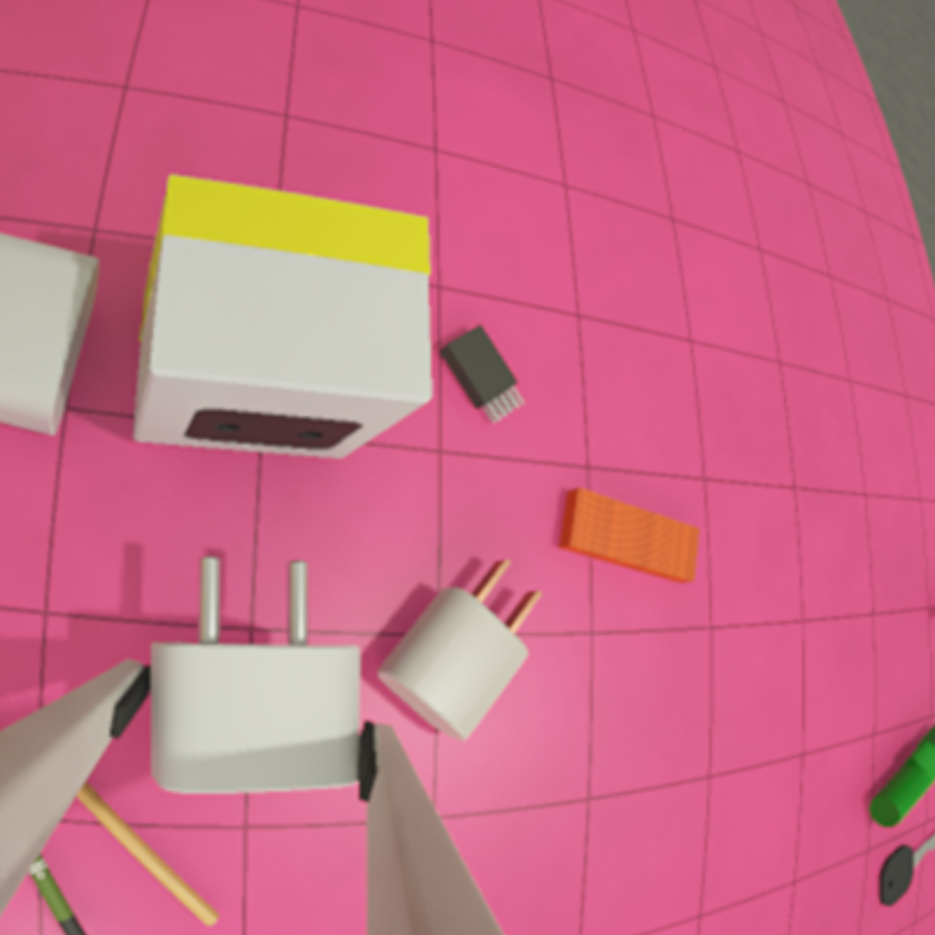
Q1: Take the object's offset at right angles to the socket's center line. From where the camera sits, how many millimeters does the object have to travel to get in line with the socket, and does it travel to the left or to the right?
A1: 2.5 mm, to the right
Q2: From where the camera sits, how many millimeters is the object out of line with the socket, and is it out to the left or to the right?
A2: 2.5 mm, to the left
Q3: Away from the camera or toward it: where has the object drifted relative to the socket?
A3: Toward it
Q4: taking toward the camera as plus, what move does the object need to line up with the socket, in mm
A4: -4.7 mm
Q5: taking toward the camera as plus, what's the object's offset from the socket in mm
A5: +4.7 mm
